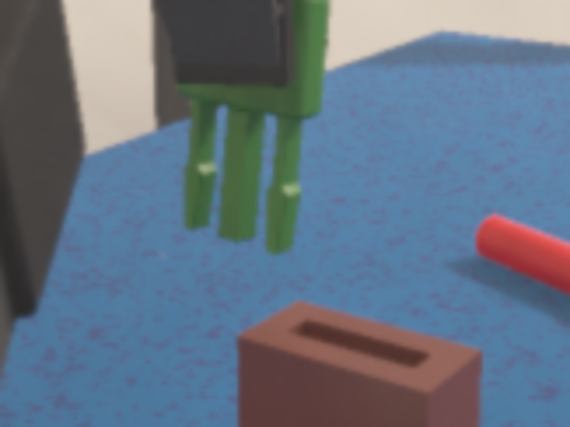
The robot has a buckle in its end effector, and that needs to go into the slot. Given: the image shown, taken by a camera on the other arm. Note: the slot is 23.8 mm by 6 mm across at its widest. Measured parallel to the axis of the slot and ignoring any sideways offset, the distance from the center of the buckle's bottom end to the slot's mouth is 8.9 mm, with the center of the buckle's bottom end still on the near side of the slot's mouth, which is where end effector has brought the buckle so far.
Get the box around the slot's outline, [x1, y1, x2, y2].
[285, 319, 433, 368]
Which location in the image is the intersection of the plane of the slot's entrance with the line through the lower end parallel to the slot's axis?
[237, 286]
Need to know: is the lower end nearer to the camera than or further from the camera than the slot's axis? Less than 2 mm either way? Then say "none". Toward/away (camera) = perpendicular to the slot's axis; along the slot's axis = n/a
further
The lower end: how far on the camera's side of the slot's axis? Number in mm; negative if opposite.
-23
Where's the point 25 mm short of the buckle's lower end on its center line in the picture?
[247, 96]
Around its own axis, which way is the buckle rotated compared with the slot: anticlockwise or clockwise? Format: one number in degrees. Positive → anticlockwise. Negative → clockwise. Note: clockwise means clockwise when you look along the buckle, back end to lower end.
-1
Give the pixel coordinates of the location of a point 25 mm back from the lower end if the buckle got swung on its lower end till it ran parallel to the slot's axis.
[234, 98]
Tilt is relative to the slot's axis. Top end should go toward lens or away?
toward
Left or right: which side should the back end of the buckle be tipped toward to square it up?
Left
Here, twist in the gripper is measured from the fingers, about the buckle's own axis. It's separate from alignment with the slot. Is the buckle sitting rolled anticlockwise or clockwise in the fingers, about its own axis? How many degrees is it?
clockwise, 20°
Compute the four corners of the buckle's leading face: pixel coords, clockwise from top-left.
[181, 228], [200, 223], [293, 249], [275, 255]
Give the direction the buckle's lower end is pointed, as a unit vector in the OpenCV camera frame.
[-0.09, 0.98, 0.18]
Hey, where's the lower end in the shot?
[236, 238]
